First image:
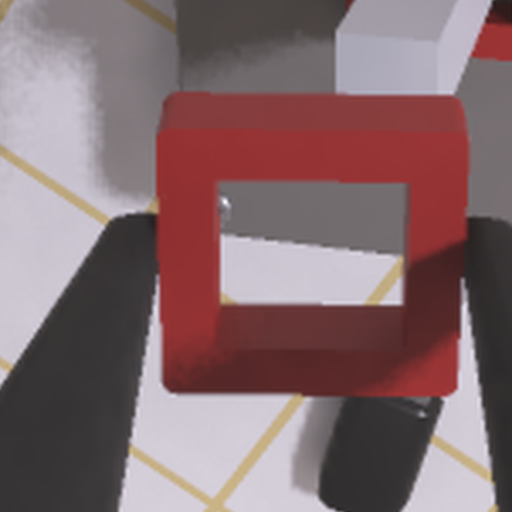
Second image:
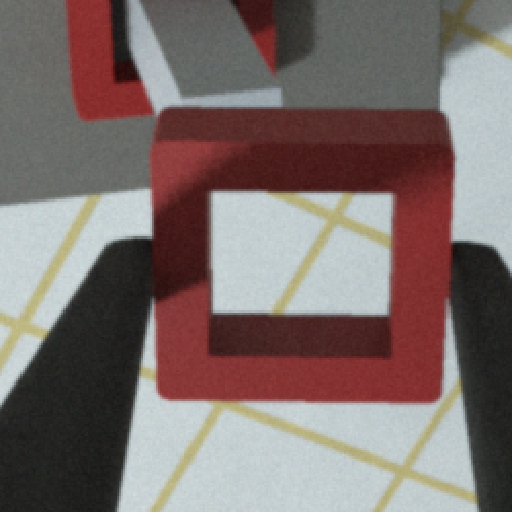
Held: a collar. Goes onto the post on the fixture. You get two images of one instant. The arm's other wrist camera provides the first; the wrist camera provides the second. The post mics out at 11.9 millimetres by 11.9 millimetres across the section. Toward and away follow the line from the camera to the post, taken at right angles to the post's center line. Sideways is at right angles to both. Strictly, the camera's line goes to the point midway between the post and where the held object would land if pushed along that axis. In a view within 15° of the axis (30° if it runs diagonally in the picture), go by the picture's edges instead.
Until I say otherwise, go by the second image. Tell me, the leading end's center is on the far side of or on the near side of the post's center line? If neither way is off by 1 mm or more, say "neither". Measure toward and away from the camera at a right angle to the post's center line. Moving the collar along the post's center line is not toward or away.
Near side

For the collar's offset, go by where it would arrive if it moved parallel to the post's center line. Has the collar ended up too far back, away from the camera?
No

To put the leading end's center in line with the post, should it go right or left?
Left

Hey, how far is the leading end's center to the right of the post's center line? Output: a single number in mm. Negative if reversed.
2.1

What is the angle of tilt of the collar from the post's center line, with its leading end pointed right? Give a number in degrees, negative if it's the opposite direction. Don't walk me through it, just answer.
13.0

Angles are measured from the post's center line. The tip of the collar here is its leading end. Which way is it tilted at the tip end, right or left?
right

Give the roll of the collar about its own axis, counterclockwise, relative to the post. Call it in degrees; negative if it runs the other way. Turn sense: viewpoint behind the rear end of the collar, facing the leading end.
-1.1
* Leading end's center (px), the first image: (311, 224)
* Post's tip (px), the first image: (386, 85)
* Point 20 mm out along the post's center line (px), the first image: (346, 164)
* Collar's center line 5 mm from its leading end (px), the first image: (311, 250)
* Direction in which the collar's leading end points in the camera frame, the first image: [0.00, -0.38, 0.92]
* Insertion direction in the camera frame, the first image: [0.24, -0.38, 0.89]
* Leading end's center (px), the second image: (301, 235)
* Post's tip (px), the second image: (233, 139)
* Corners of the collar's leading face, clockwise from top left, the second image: (156, 104), (449, 108), (436, 358), (163, 355)
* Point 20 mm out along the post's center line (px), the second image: (269, 215)
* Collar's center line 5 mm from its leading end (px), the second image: (301, 260)
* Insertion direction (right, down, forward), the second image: [-0.24, -0.36, 0.90]
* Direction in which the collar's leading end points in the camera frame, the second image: [0.00, -0.38, 0.92]
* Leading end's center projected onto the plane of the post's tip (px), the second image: (243, 121)
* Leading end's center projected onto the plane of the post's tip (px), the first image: (374, 101)
